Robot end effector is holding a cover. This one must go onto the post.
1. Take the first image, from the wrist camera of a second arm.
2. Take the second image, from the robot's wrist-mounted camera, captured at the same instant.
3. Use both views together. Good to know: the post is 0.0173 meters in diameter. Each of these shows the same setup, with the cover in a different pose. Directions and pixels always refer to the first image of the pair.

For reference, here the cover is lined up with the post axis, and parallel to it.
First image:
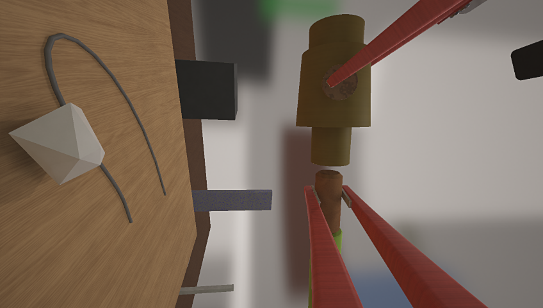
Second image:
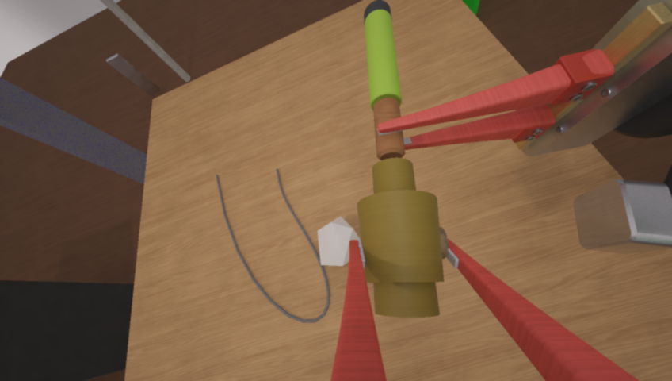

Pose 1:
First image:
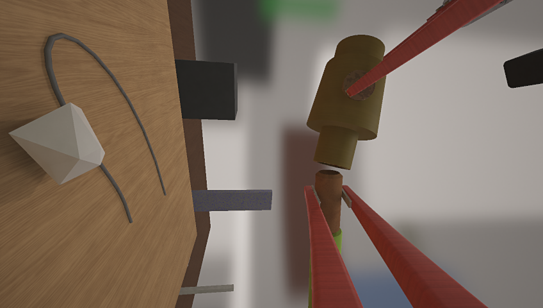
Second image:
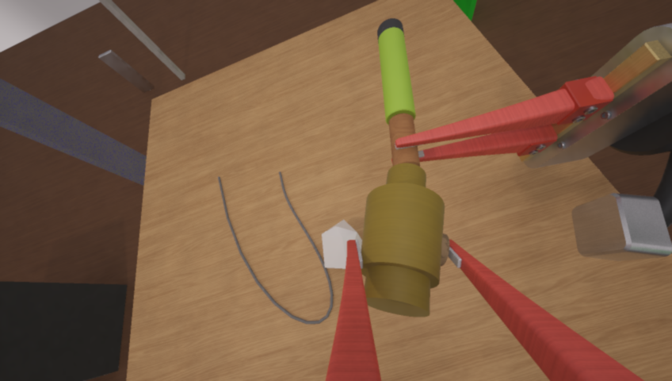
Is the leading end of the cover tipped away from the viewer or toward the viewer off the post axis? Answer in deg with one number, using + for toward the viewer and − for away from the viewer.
16
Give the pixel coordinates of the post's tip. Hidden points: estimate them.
(329, 172)

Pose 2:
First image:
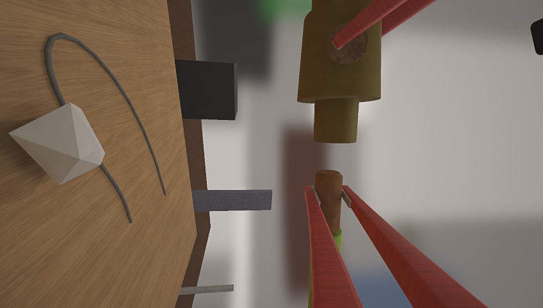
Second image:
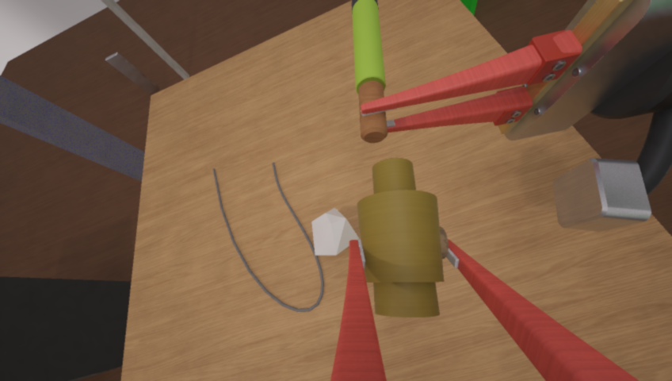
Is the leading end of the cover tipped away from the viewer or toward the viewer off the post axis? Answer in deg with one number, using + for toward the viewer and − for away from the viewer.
0
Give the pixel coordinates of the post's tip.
(329, 172)

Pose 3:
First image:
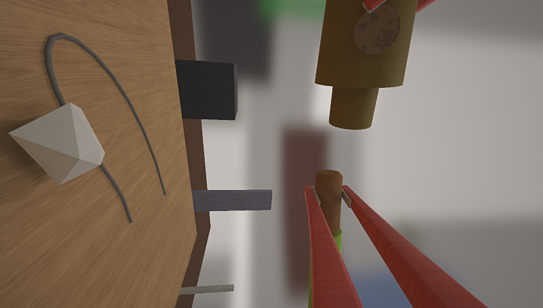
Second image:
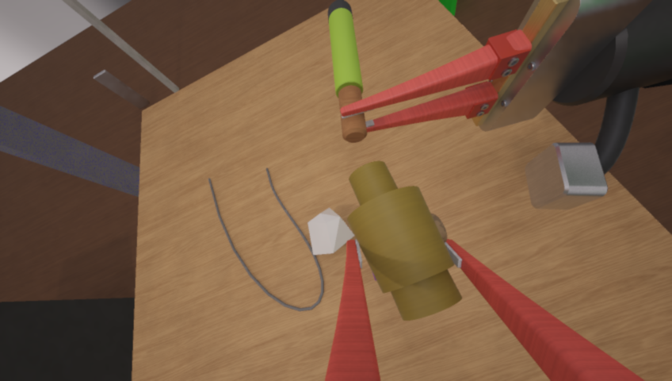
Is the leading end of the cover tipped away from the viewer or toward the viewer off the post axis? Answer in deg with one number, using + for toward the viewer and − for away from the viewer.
-16
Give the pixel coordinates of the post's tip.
(329, 172)
